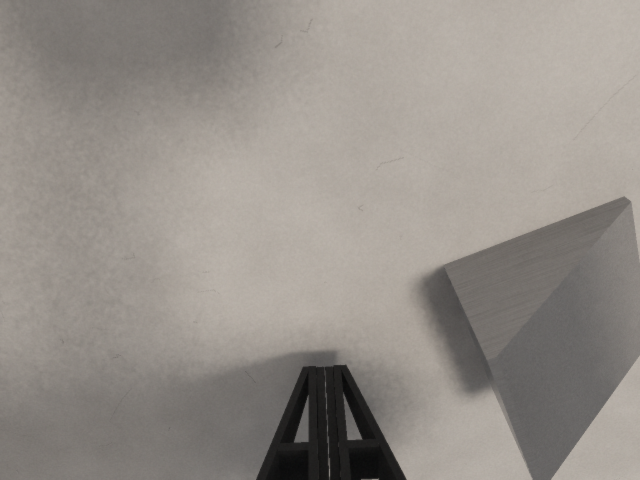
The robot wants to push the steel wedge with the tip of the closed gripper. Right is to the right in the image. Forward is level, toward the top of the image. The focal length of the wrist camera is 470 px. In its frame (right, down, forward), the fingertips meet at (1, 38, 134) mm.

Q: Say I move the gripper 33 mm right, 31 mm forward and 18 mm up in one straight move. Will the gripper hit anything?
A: Yes.

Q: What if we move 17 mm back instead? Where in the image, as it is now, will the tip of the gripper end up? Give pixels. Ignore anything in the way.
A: (324, 414)

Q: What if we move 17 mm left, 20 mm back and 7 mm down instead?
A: (271, 405)
